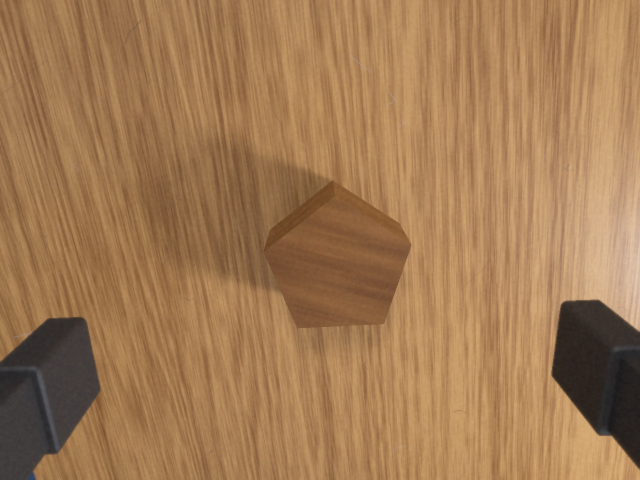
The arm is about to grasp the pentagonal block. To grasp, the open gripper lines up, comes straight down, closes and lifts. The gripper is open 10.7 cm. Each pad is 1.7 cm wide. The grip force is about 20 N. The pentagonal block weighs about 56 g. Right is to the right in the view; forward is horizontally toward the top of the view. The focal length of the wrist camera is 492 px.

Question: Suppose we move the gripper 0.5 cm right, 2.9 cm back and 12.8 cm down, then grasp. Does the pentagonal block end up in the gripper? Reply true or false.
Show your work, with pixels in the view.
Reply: Open fingertips: (223, 267) and (437, 260)
Their height above the table: 0.8 cm
Way in: clear.
The fingers overlap it by 2.5 cm from their tips.
Width at the pads: 5.9 cm
Once gripped, the pads press on it about 20° from head-on.
Weight: about 56 g
Center of mass: (336, 257), 0.6 cm horizontally from the middle of where it's gripped
The pads can hold that.
Answer: true
